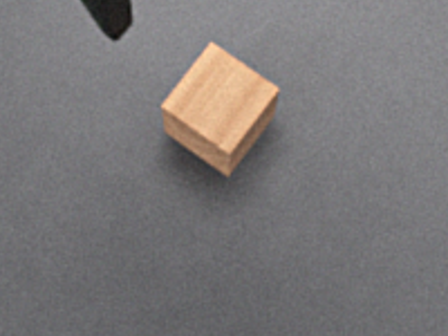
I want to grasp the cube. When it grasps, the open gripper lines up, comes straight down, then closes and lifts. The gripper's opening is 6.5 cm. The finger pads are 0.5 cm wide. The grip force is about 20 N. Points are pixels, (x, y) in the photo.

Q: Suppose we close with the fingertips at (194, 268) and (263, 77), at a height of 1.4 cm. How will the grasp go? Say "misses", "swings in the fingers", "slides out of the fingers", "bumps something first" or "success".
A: slides out of the fingers
